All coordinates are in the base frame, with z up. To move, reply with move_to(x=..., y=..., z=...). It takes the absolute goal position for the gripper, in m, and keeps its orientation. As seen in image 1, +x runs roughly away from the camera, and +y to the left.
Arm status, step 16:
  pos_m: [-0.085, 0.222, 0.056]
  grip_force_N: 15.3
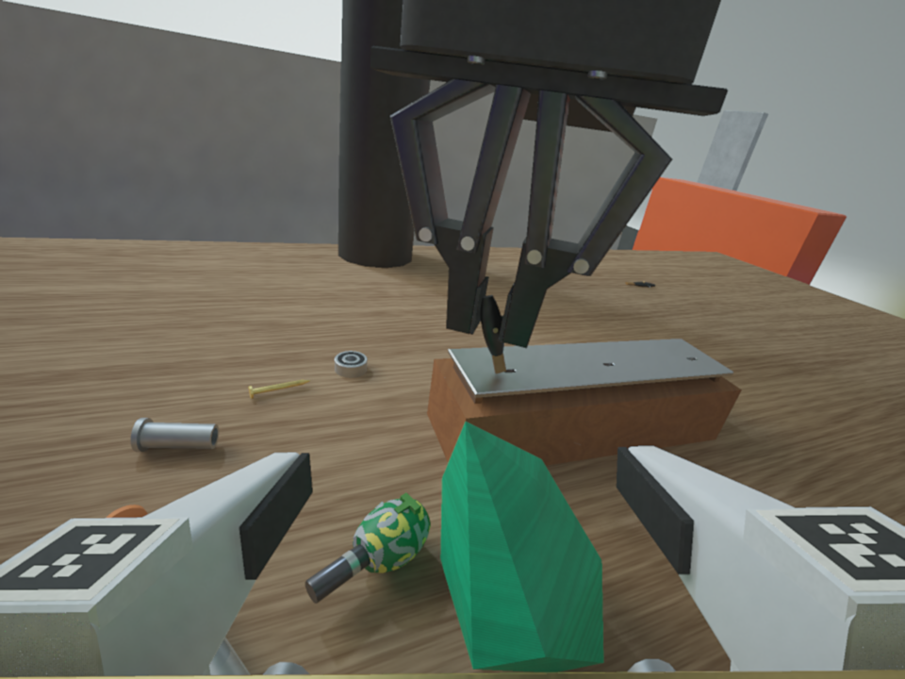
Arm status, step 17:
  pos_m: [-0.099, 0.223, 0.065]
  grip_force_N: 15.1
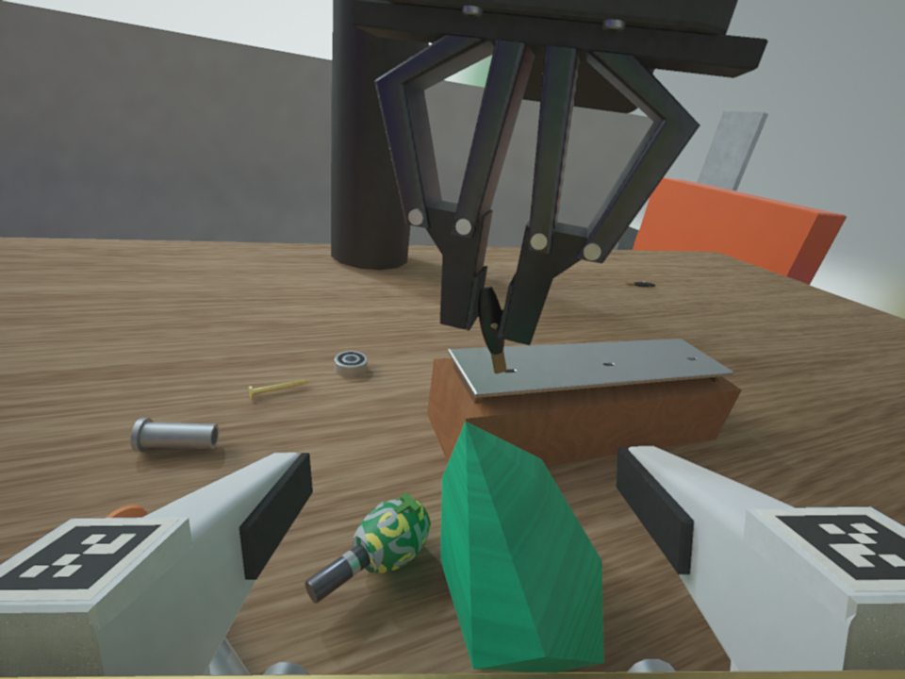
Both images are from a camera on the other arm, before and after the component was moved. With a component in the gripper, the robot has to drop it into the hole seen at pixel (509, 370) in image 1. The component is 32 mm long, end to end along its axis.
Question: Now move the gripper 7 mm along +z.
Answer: move_to(x=-0.099, y=0.223, z=0.072)

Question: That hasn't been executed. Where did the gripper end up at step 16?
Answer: [-0.085, 0.222, 0.056]
